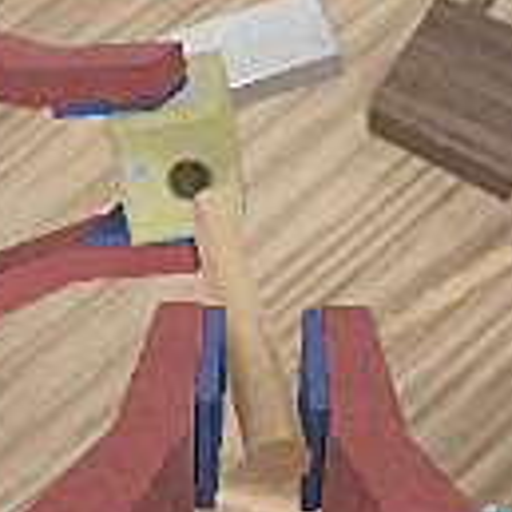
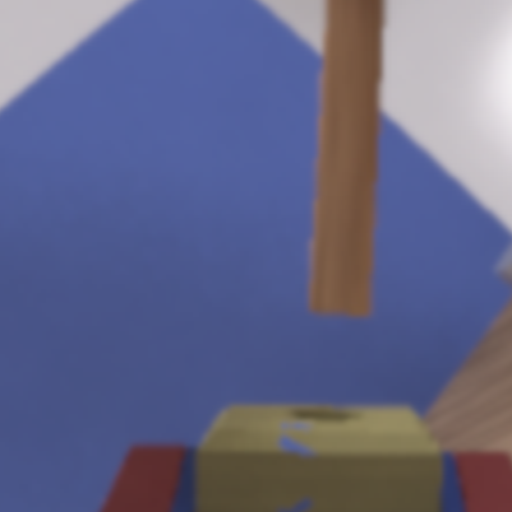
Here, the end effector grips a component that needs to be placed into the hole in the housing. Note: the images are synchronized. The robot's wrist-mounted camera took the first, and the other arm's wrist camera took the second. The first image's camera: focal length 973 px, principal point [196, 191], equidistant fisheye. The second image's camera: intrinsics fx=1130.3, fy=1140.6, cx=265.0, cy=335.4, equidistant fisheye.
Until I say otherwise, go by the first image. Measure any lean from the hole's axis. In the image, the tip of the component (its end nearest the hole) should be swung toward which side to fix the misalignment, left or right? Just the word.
right
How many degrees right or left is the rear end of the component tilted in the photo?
7° right.
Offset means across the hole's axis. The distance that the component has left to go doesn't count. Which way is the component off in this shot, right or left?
It's off to the right.
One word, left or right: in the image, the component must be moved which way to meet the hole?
left
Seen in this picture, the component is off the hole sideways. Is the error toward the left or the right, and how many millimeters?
Toward the right, 4 mm
